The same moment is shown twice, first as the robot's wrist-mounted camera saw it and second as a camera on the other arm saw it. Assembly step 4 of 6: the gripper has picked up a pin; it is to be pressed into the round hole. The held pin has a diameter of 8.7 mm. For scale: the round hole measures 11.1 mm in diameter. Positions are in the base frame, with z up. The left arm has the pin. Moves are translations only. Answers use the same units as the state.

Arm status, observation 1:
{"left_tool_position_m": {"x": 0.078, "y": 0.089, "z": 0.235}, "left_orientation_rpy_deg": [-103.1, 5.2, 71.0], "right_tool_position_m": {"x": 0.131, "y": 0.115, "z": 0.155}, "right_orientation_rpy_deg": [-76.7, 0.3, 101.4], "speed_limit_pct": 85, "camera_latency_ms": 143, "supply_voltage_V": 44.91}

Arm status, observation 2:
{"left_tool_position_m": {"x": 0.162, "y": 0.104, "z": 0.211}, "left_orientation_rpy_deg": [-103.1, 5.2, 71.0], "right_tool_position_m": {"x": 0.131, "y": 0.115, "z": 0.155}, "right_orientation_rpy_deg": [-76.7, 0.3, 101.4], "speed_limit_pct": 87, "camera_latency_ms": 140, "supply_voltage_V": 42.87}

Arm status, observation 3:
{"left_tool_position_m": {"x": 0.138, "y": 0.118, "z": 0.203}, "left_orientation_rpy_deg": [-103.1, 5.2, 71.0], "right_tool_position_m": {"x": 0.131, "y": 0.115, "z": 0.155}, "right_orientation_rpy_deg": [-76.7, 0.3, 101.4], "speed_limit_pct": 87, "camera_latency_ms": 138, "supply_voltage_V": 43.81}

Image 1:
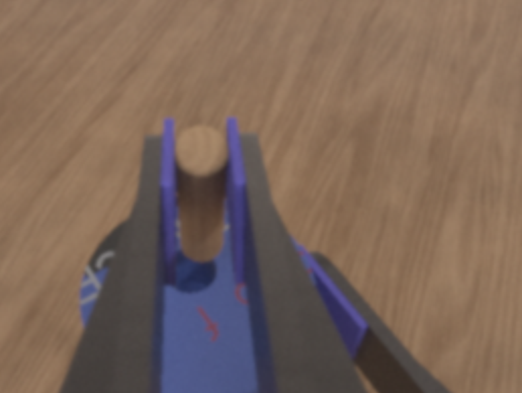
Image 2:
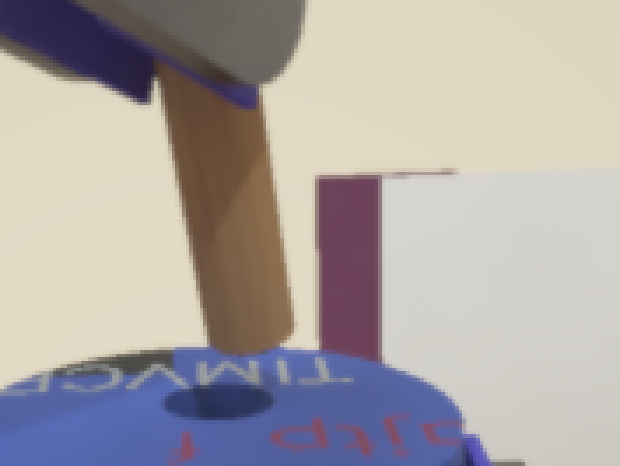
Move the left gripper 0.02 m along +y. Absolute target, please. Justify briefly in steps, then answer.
Now at {"x": 0.138, "y": 0.118, "z": 0.203}
Move by {"x": 0.000, "y": 0.020, "z": 0.000}
x: 0.138 + 0.000 = 0.138
y: 0.118 + 0.020 = 0.138
z: 0.203 + 0.000 = 0.203
Answer: {"x": 0.138, "y": 0.138, "z": 0.203}

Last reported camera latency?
138 ms
